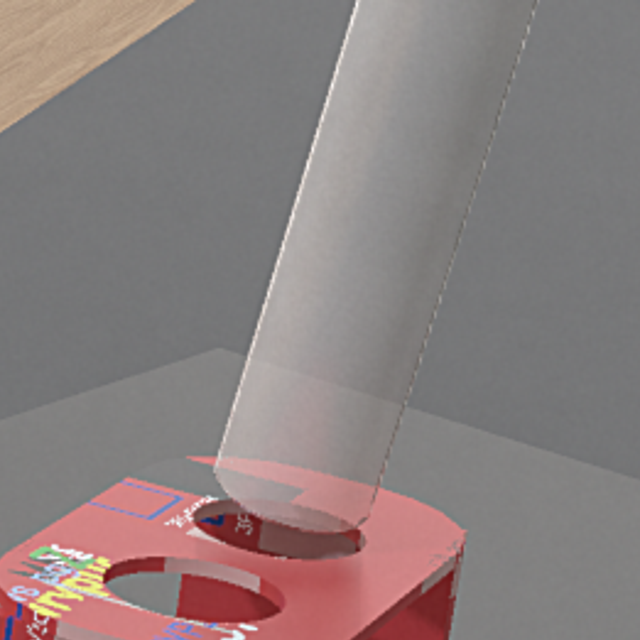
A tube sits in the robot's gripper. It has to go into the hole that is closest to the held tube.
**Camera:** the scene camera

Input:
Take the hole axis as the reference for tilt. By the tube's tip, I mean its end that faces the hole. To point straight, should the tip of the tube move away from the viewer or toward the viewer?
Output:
toward

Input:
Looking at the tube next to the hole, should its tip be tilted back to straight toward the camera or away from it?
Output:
Its tip should be tilted back toward the camera.

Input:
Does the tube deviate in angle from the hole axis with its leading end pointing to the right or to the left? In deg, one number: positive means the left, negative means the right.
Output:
8

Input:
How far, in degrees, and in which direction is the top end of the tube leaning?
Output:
8° to the right

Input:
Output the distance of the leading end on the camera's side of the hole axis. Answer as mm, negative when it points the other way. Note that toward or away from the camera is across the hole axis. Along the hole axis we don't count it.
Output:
0.5

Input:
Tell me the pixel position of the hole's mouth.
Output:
(279, 528)

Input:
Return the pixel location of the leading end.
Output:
(291, 494)

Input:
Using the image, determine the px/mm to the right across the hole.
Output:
7.5

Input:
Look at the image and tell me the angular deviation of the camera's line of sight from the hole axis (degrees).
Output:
72 degrees

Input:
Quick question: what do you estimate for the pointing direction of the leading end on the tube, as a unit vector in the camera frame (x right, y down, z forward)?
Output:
[-0.30, 0.83, 0.47]

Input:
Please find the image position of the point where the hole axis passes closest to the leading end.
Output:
(285, 492)

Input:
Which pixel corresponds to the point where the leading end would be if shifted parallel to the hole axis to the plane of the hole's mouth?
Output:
(285, 531)
